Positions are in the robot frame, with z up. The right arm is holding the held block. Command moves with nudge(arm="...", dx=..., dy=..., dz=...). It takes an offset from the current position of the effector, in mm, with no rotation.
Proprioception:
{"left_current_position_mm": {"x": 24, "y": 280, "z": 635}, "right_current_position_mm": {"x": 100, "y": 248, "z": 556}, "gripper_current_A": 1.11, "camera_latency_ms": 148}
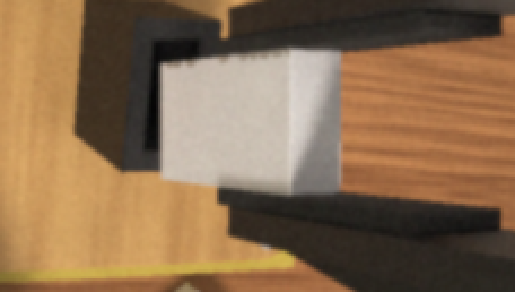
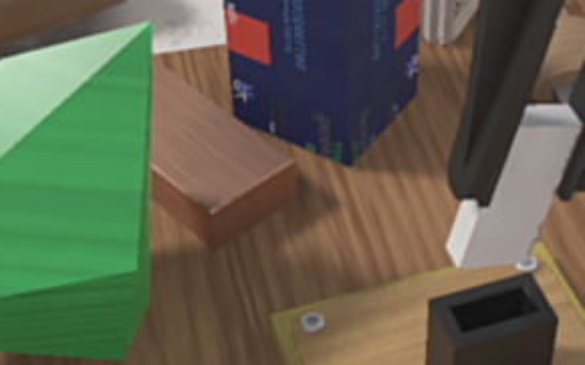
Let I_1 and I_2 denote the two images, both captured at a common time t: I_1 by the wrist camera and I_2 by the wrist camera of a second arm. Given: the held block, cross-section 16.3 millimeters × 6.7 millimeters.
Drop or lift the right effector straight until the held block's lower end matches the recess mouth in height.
nudge(arm="right", dx=0, dy=0, dz=-13)
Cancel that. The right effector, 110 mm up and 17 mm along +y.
nudge(arm="right", dx=0, dy=17, dz=110)
